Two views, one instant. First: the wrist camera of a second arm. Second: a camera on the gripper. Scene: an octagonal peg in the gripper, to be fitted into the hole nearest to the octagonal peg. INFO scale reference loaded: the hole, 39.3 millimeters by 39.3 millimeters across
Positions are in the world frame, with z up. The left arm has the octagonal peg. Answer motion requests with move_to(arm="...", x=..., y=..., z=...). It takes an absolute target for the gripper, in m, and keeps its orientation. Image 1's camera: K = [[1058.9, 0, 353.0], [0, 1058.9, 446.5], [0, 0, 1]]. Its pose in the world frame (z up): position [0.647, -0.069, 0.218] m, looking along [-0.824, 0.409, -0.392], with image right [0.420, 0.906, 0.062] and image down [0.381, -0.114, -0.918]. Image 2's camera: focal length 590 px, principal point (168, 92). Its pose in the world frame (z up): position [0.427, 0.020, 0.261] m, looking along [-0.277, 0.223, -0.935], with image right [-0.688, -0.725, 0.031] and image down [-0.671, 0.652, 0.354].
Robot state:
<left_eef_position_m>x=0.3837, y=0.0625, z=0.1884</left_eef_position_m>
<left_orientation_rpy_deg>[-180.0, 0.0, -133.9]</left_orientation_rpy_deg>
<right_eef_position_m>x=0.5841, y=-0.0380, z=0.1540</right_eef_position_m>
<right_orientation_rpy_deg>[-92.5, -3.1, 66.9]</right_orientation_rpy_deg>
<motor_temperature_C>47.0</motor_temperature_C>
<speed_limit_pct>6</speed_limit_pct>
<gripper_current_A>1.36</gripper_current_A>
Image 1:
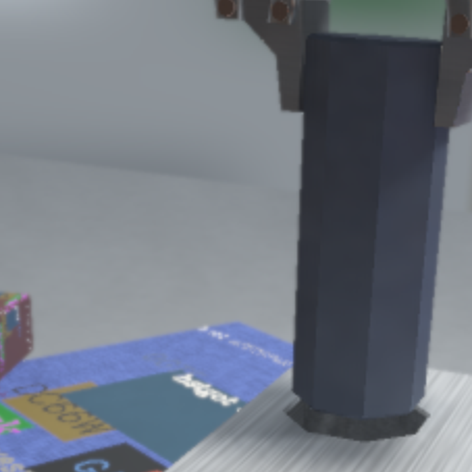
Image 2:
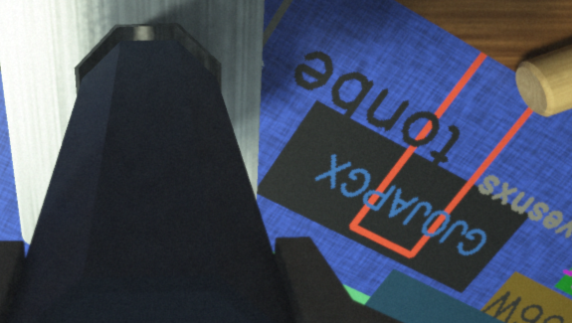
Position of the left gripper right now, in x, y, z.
x=0.3837, y=0.0625, z=0.1884
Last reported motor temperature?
47.0 C
